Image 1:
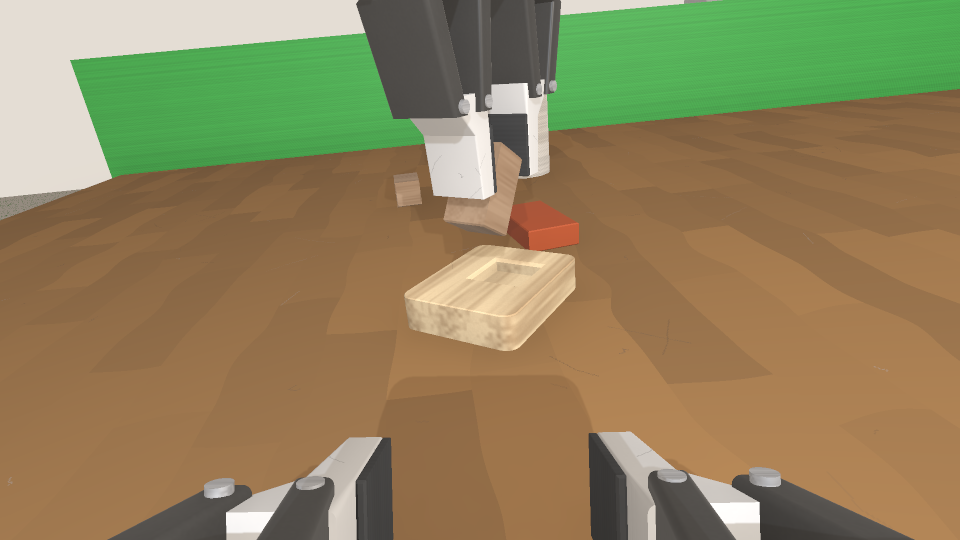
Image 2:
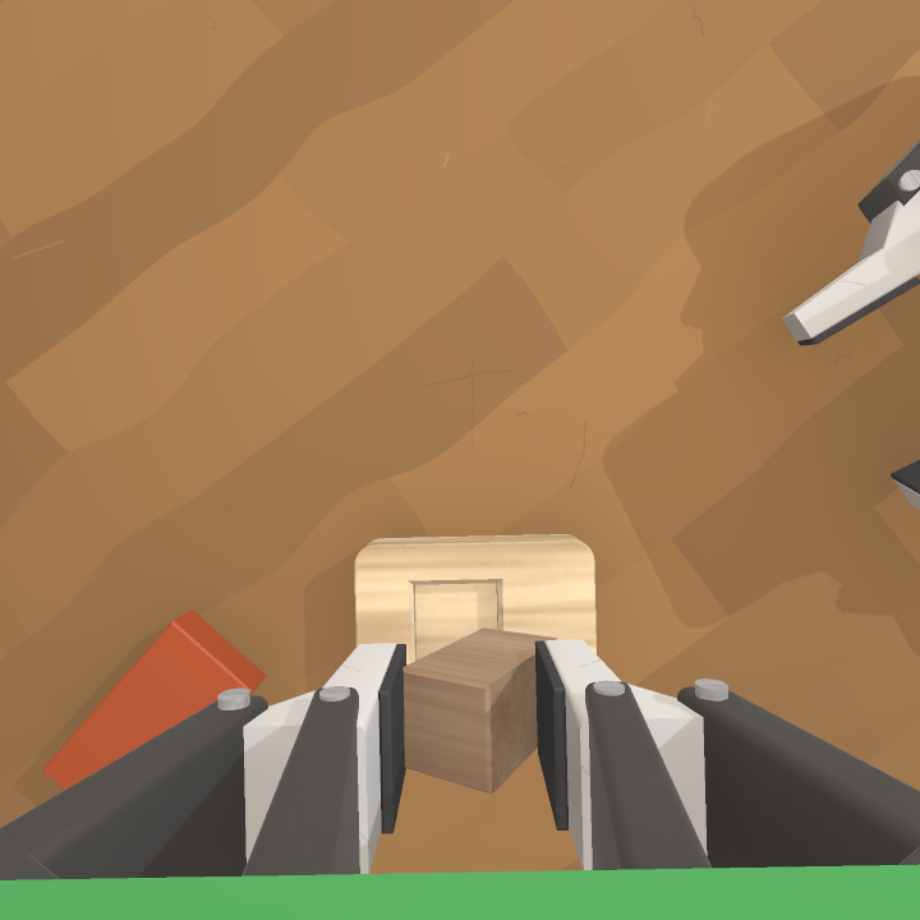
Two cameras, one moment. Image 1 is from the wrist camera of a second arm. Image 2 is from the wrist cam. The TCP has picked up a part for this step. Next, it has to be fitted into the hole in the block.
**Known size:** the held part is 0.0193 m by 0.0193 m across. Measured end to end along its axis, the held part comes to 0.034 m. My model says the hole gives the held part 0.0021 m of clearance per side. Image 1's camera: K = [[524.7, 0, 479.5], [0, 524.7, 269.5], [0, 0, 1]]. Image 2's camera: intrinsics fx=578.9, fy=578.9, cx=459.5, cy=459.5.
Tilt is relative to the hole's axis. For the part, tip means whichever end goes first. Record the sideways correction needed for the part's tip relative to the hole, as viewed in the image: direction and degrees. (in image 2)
Left, 30.3°

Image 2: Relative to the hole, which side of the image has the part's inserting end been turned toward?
Right

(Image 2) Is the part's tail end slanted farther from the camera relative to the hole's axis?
No

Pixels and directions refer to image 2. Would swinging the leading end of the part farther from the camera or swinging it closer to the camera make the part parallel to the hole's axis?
Closer

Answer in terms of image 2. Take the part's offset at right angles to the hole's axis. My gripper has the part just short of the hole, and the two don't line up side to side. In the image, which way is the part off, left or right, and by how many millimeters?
Right, 15.3 mm

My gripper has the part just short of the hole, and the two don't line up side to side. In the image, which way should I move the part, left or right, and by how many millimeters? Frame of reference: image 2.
Left, 15.3 mm

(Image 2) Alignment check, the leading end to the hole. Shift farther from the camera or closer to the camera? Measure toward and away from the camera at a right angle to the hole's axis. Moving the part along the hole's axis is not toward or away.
Closer

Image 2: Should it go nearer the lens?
Yes
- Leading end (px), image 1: (475, 229)
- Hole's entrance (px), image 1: (506, 271)
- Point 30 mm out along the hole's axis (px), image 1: (501, 206)
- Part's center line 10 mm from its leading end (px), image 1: (480, 205)
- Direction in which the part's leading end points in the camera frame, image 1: [-0.21, 0.98, -0.06]
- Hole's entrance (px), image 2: (456, 627)
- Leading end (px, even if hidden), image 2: (521, 673)
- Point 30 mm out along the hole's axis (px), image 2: (453, 665)
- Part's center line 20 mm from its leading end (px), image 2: (480, 702)
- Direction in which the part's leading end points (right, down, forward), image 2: [0.52, 0.01, 0.86]
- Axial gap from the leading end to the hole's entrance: 24.5 mm
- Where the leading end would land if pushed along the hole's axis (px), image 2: (513, 640)
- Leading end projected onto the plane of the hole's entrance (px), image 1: (480, 283)

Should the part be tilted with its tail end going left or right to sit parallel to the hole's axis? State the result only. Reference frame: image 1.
Left

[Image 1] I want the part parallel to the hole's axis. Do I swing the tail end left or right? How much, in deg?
16.7° left
